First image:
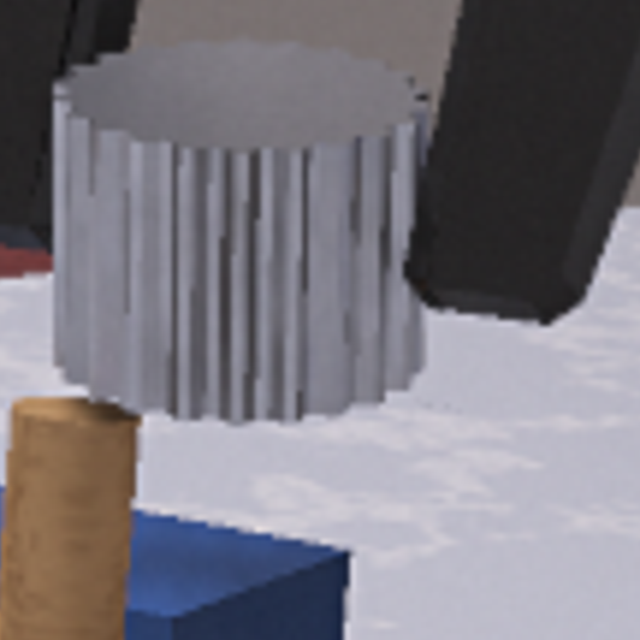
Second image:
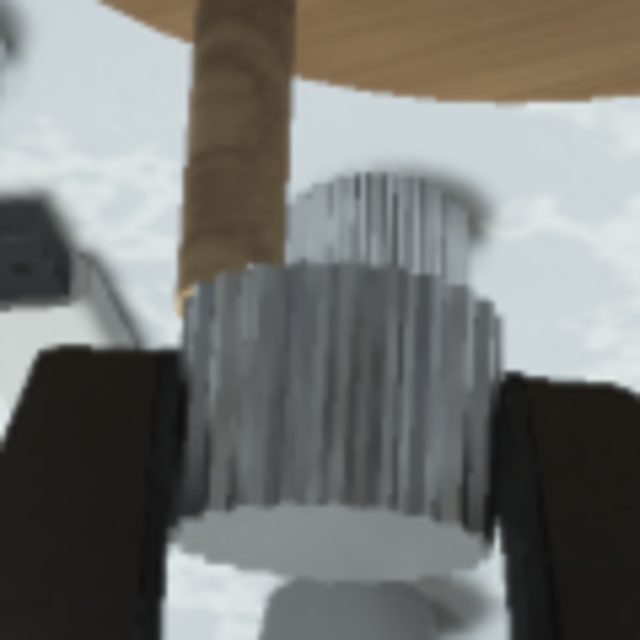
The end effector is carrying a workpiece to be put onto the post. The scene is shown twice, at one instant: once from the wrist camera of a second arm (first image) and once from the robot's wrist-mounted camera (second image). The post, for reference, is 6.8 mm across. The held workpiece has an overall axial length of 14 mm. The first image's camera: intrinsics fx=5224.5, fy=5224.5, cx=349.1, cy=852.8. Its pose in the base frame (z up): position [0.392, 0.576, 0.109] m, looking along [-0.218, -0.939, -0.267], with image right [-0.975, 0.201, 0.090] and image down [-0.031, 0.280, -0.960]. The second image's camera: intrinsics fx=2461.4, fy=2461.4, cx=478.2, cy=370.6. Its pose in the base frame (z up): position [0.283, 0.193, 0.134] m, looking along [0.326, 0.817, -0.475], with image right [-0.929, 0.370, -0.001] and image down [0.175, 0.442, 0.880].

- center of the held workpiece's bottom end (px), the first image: [237, 359]
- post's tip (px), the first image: [76, 409]
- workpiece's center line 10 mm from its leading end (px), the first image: [240, 176]
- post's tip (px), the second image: [229, 308]
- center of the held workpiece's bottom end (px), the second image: [343, 315]
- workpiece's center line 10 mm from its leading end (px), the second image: [335, 473]
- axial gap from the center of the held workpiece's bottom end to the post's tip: 2.9 mm
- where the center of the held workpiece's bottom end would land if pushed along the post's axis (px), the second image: [344, 274]
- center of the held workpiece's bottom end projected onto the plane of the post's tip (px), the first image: [232, 413]

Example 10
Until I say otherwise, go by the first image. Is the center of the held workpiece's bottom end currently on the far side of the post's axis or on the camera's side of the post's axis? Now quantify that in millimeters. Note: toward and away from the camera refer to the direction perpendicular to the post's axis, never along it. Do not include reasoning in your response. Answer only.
2.7 mm to the far side

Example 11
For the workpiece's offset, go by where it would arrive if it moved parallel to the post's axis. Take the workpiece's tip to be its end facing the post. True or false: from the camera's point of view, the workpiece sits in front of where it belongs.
False

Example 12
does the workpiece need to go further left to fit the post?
yes

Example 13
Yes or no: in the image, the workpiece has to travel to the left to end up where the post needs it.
Yes

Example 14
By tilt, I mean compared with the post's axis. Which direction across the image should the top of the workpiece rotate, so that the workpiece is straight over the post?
Right

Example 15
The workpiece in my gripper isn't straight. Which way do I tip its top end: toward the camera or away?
Away from the camera.

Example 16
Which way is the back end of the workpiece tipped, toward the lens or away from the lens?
Toward the lens

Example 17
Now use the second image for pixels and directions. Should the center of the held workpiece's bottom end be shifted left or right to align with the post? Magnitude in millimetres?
7.1 mm left
